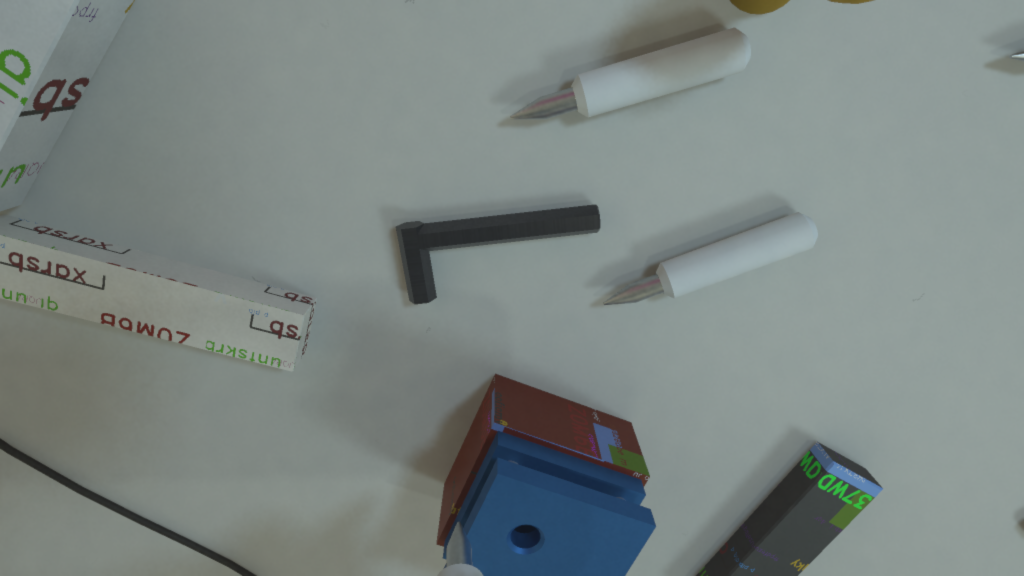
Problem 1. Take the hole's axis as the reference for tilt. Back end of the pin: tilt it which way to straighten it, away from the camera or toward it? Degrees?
Away from the camera, 2°
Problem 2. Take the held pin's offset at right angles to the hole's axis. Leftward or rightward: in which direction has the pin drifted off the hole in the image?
Leftward
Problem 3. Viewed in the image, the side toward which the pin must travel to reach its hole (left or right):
Right
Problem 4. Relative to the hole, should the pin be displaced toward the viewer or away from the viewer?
Away from the viewer
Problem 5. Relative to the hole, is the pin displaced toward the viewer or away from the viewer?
Toward the viewer
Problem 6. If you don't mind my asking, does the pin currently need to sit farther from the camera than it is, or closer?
farther
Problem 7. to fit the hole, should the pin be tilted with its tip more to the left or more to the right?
right
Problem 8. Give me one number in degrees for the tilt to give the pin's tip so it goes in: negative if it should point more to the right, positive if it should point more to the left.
-4°
